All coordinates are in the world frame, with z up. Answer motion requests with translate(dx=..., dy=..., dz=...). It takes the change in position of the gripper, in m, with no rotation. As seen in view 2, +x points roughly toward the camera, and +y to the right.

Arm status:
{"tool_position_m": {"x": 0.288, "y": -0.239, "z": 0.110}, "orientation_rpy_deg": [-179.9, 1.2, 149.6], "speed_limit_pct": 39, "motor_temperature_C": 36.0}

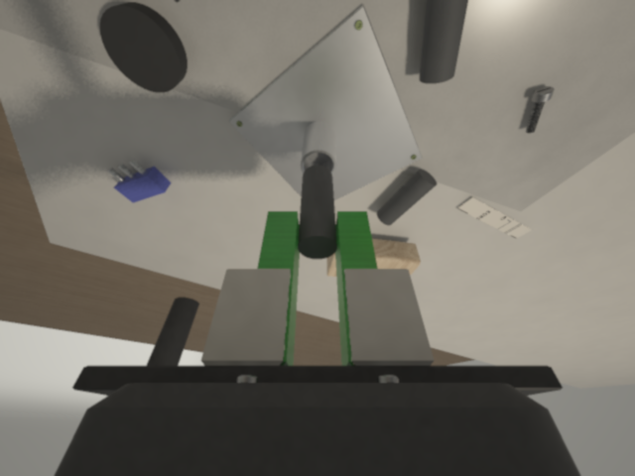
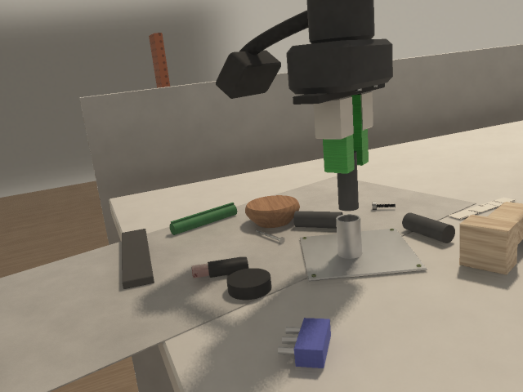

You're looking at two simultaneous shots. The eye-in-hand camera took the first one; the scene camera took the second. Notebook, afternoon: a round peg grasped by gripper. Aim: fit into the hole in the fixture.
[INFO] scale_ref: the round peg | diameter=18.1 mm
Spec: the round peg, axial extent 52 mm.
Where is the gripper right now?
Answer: {"x": 0.288, "y": -0.239, "z": 0.110}
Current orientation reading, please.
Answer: [-179.9, 1.2, 149.6]
